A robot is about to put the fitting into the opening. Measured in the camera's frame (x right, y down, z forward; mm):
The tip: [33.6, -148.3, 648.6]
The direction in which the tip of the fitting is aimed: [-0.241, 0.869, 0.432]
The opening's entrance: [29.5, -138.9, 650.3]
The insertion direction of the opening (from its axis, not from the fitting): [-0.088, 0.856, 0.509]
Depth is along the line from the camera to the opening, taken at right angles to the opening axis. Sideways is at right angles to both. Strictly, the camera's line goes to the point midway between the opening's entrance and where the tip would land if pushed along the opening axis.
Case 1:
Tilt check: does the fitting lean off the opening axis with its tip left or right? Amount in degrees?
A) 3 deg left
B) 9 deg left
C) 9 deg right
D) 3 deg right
B
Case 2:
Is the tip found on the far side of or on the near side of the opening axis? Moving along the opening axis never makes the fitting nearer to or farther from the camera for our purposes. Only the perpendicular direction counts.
far side
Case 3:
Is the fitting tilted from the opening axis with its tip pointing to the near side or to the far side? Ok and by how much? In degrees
5 deg to the near side
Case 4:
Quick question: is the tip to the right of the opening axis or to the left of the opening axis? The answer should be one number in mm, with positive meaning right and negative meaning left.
+3.1
